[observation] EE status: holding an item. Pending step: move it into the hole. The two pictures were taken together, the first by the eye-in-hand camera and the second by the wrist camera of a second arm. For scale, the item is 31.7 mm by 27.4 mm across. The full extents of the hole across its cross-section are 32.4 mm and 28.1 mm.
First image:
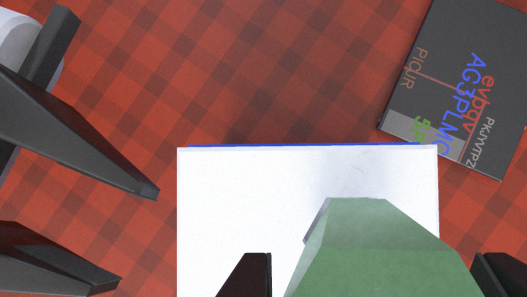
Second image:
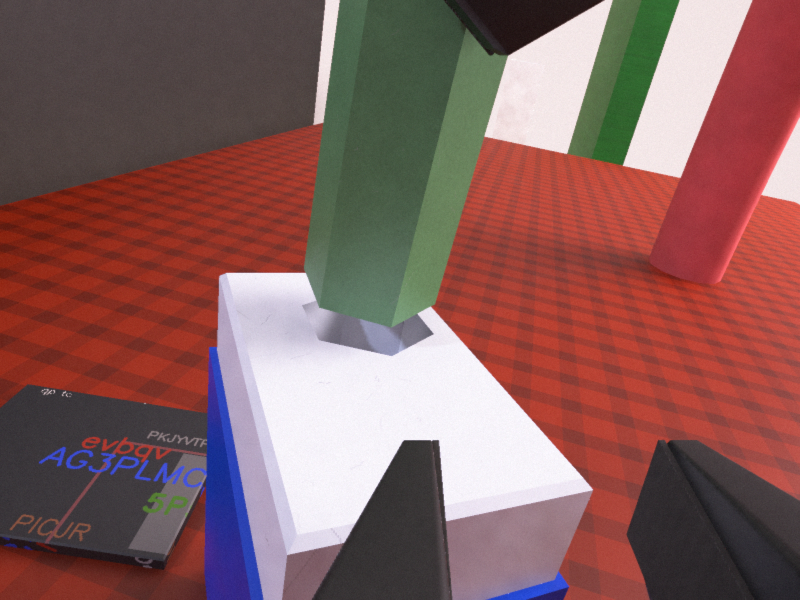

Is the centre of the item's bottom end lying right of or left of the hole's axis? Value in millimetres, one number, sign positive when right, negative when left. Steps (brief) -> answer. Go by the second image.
Tip at [369, 286], hole at [367, 319]
Gap along the axis ≈ 8.5 mm
Pushed straight in, it lands at [364, 318]
Its miss has a component of 3.7 px left
Scale that way ≈ 4.19 px/mm
Offset = 3.7 / 4.19 = 0.9 mm
Answer: -0.9
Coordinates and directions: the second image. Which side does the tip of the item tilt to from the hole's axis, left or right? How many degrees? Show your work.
Tip at [369, 286]
50 mm back along its center line: [417, 59]
If it were straight, that would be at [406, 53]
The difference has a component of 11.7 px right
At about 5.31 px/mm, that's 11.7 / 5.31 = 2.2 mm
Its tail end leans asin(2.2 / 50) = 3° that way, so its tip points left
Answer: left, 3 degrees
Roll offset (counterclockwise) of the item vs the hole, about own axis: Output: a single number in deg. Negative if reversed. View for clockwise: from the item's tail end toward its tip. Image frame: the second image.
0
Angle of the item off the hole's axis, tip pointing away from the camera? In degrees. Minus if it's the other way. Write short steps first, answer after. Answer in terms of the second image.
If it were straight, the item would be seen about 66° from end-on
It's seen about 59° from end-on
Its tail end leans 66 - 59 = 7° closer to the camera, so its tip points farther from the camera
Answer: 7
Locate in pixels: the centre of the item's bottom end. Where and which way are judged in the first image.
[358, 243]
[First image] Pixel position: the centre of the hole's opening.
[352, 240]
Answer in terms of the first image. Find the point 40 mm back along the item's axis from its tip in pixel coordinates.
[367, 280]
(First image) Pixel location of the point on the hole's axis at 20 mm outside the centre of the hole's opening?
[363, 254]
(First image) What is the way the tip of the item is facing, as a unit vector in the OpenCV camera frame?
[0.18, 0.04, 0.98]
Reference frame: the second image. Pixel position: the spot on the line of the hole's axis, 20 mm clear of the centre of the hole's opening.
[380, 241]
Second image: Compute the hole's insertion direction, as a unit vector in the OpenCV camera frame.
[-0.17, 0.89, 0.43]
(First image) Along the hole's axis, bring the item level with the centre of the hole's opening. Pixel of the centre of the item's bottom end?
[354, 238]
